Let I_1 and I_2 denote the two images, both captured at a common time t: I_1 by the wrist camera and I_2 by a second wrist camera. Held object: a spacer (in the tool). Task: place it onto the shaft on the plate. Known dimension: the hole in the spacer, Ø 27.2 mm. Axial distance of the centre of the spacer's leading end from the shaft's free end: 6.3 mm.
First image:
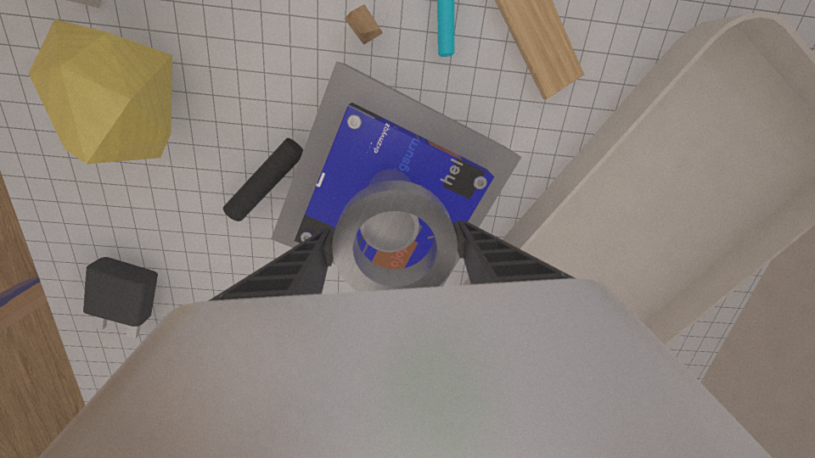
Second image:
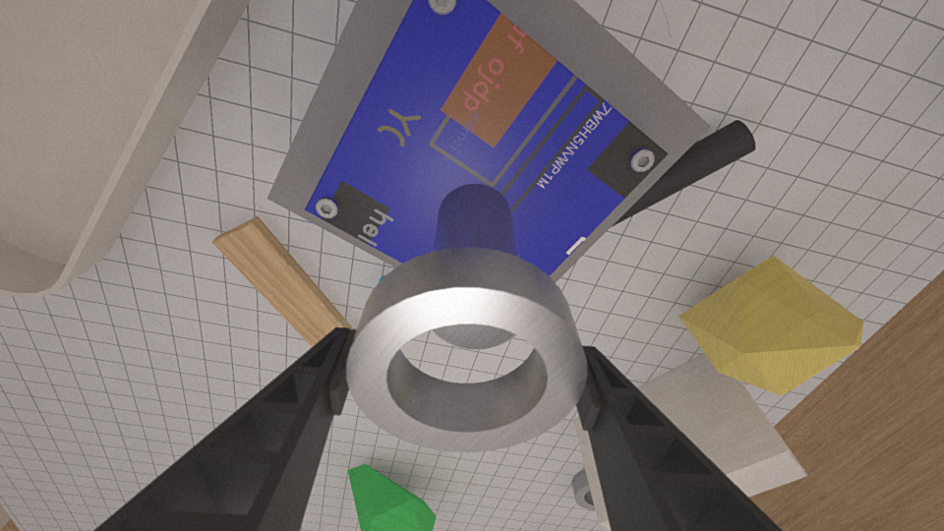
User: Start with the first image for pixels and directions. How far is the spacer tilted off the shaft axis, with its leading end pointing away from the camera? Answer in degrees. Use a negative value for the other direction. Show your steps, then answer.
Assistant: Leading end at [395, 235]
10 mm back along its center line: [395, 248]
If it were straight, that would be at [395, 248]
The difference has a component of 0.1 px nearer to the camera
At about 2.74 px/mm, that's 0.1 / 2.74 = 0.0 mm
Its tail end leans asin(0.0 / 10) = 0° that way
=> 0
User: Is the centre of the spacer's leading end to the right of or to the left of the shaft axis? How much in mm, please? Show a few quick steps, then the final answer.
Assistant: Leading end at [395, 235], shaft at [389, 227]
Gap along the axis ≈ 6.3 mm
Pushed straight on, it lands at [395, 228]
Its miss has a component of 5.7 px to the right
Scale that way ≈ 2.71 px/mm
Offset = 5.7 / 2.71 = 2.1 mm
=> 2.1 mm right
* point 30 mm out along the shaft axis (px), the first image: [388, 268]
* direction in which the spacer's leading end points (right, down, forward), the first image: [-0.03, -0.39, 0.92]
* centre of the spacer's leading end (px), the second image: [467, 335]
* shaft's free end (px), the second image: [477, 317]
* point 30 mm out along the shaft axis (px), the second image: [480, 452]
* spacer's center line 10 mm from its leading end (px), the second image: [467, 376]
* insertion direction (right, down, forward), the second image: [-0.01, -0.55, 0.84]
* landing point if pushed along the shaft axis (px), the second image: [467, 314]
